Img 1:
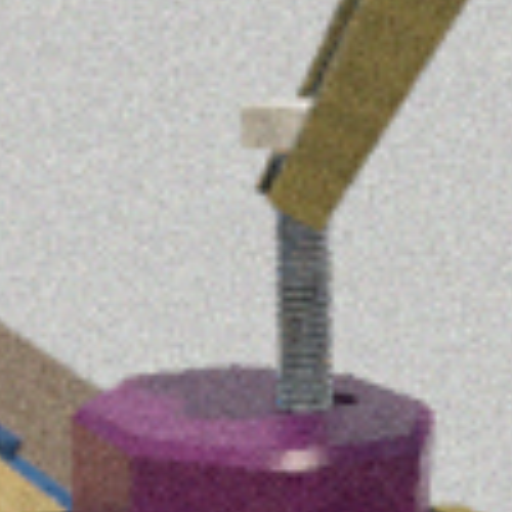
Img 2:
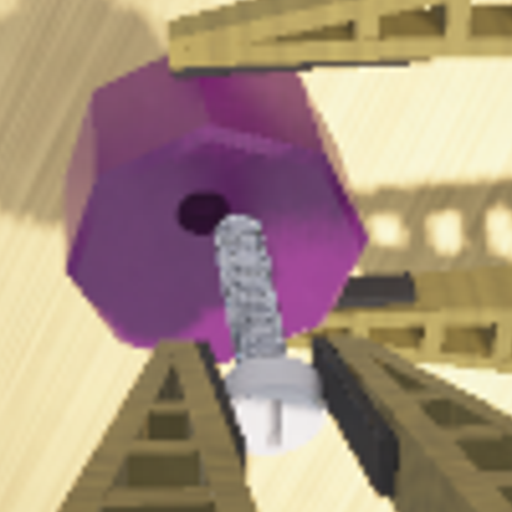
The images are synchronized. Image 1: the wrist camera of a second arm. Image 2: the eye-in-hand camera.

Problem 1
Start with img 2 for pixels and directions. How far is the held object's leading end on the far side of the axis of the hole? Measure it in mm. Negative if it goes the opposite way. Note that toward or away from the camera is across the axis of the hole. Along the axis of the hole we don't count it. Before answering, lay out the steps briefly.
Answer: Img 2: tip at [237, 232], hole at [203, 213]
Img 1: tip at [304, 405], hole at [327, 398]
Let g be the gap along the axis, d the offset away from img 2's camera, and s the offset to the right in img 2
s ≈ 3.8 mm
In img 2 it looks 2.9 mm out along the axis: 0.61 g + 0.79 d - 0.02 s = 2.9
In img 1 it looks -0.9 mm out along the axis: 0.97 g - 0.07 d - 0.23 s = -0.9
Solving: g = 0.2 mm, d = 3.6 mm
So: +3.6
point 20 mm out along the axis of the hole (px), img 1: [332, 210]
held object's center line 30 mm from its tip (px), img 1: [298, 110]
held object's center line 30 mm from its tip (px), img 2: [272, 417]
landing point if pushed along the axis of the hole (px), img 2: [237, 231]
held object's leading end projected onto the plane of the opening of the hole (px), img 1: [304, 407]
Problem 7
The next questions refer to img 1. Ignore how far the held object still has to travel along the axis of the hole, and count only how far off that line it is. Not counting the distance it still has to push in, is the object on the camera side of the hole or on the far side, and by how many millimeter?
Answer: On the camera side, 4.6 mm.
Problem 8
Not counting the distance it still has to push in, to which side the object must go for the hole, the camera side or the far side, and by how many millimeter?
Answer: To the far side, 4.6 mm.
